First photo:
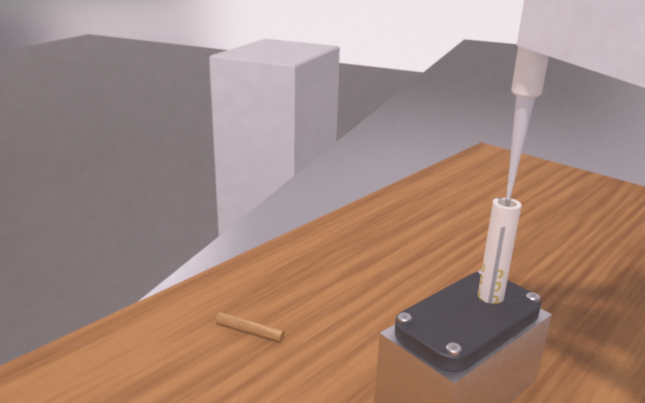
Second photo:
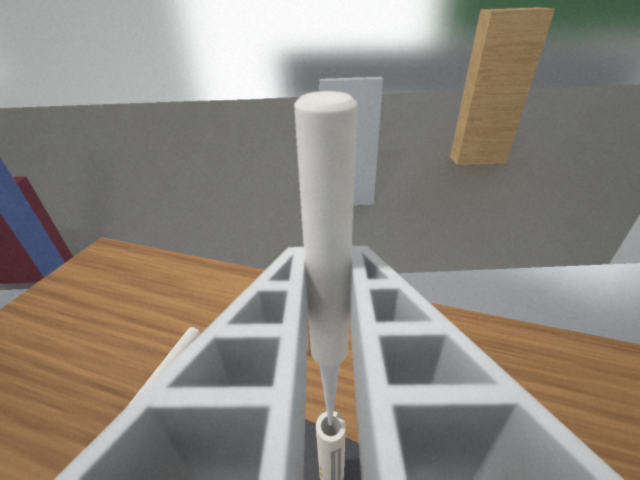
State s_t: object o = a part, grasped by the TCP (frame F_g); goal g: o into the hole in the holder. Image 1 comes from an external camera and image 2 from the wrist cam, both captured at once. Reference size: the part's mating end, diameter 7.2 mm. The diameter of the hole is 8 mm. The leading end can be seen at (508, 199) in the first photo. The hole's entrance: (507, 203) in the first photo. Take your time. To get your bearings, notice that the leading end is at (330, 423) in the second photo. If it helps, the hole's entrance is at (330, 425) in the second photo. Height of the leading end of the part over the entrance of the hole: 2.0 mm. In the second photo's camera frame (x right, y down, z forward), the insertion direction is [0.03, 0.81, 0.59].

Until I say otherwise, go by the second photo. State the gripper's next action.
It's lined up and straight, so push it straight in.
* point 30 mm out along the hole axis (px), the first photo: (518, 136)
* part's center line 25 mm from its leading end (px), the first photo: (517, 143)
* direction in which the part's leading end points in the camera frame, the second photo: [0.03, 0.81, 0.59]
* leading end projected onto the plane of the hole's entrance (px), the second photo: (330, 426)
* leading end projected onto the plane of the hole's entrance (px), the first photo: (507, 203)
